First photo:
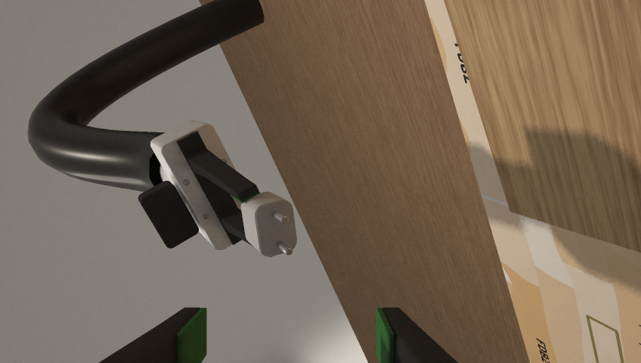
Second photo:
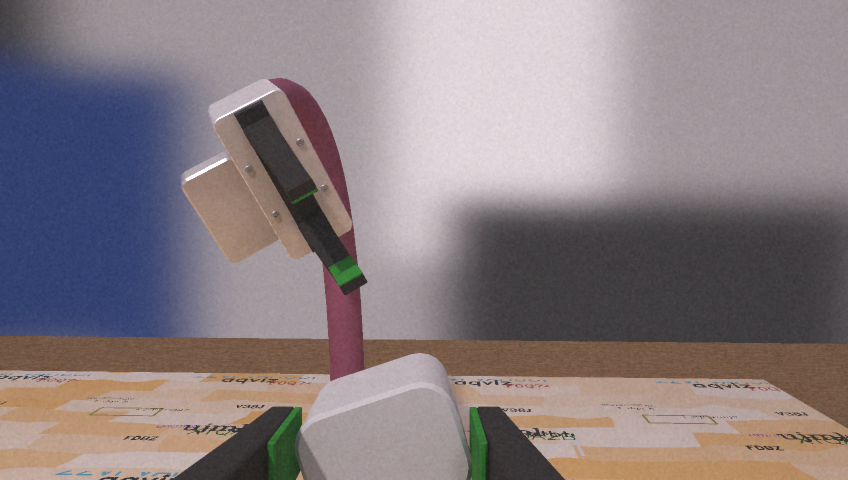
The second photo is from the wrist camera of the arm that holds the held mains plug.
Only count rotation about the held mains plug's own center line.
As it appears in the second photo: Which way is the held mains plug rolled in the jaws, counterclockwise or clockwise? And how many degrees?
counterclockwise, 18.2°
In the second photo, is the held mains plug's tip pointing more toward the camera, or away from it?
away
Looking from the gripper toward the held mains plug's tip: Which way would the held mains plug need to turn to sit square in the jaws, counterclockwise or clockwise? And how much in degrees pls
clockwise, 18.2°
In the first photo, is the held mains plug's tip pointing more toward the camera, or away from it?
toward
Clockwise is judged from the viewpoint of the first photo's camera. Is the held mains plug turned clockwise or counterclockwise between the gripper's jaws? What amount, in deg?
clockwise, 18.2°
